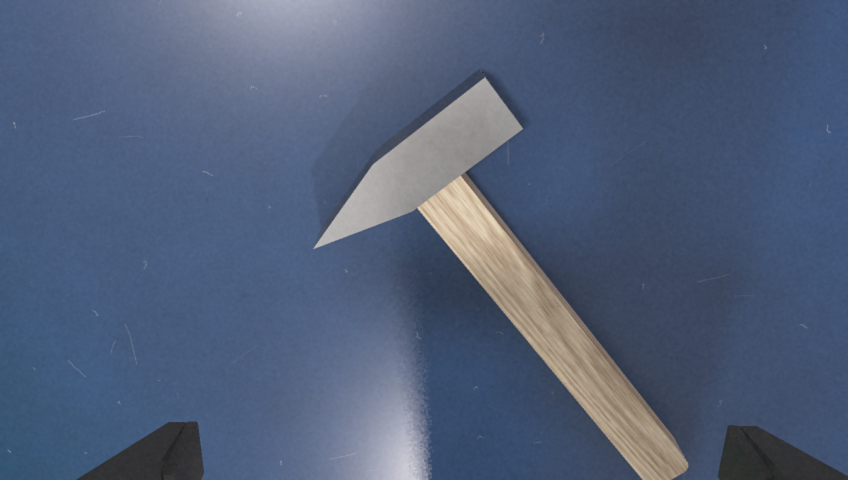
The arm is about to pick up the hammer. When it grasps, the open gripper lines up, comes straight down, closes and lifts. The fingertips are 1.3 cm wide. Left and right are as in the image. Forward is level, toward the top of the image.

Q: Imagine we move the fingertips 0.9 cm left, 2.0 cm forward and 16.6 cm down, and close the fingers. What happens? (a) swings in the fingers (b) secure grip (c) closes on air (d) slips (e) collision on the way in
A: b

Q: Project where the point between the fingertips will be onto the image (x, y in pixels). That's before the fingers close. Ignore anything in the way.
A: (418, 155)
